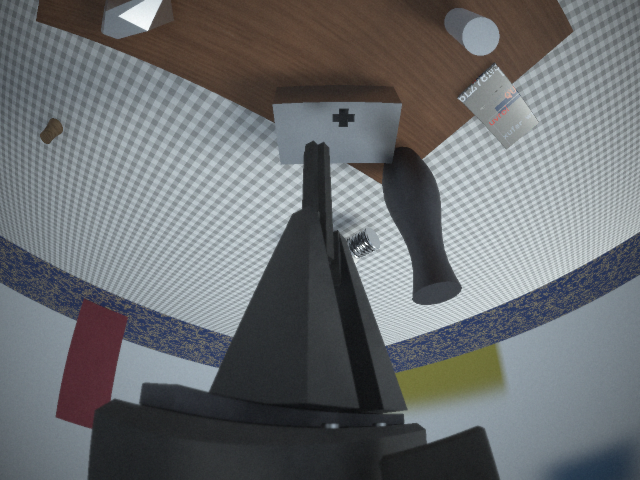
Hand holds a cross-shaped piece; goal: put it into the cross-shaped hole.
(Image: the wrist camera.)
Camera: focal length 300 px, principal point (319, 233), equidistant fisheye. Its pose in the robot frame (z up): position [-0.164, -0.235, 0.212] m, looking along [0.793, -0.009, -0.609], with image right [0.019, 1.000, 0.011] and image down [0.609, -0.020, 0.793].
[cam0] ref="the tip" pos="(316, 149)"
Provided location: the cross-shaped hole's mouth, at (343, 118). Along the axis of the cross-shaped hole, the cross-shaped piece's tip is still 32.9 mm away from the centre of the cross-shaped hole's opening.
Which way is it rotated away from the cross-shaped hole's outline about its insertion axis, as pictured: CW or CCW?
CCW
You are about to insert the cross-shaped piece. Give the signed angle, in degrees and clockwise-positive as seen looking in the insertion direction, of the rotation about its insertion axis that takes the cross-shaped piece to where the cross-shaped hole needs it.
+33°
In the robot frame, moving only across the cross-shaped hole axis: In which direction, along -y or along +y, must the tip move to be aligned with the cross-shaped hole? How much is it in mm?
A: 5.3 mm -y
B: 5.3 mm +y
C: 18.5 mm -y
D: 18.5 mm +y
D
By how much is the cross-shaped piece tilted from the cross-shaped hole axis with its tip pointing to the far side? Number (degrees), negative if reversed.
-6
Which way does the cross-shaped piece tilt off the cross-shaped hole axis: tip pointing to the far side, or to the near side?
near side
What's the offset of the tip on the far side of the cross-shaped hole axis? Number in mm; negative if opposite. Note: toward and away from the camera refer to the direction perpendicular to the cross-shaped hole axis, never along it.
+1.5
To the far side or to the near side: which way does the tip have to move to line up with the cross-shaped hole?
near side
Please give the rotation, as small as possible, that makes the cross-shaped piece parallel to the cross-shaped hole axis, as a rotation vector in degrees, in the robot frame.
[0, -6, 0]
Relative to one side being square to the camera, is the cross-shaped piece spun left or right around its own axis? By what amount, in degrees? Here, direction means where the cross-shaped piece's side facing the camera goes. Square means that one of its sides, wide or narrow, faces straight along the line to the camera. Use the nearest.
35° left
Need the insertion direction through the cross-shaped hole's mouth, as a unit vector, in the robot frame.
[0.00, 0.00, -1.00]
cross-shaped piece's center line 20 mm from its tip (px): (316, 174)
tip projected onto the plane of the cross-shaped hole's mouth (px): (316, 121)
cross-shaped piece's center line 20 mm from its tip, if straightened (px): (316, 171)
